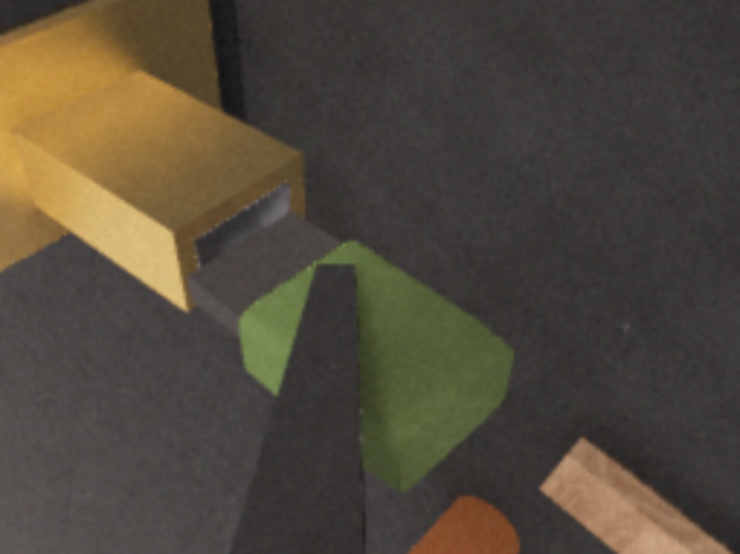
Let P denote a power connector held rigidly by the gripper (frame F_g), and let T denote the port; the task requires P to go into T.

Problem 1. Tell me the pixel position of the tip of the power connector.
(243, 262)
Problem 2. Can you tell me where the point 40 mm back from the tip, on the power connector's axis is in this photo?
(446, 411)
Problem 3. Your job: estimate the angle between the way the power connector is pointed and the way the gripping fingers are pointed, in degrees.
48°
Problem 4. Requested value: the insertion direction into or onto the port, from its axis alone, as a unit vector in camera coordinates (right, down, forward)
[-0.75, -0.46, 0.47]
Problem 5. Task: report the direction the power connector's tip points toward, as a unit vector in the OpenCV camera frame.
[-0.71, -0.51, 0.50]
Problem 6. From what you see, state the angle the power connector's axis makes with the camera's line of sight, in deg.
52°
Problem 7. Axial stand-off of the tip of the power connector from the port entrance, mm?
10.4 mm
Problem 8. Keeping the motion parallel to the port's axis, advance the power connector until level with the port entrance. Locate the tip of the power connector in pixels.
(198, 233)
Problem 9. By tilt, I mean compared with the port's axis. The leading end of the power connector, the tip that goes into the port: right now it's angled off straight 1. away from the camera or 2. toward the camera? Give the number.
1
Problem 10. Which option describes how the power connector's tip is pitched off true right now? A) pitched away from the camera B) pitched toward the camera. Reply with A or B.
A
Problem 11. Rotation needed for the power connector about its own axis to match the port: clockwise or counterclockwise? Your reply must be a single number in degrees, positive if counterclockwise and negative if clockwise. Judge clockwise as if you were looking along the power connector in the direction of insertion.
-2
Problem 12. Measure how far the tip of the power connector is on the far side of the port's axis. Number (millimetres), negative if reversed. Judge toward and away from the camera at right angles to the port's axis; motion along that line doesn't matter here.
-10.3
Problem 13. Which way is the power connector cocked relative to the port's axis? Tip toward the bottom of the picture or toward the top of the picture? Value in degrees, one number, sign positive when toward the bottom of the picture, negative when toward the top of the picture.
-3
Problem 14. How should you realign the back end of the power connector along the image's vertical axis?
Tilt it up
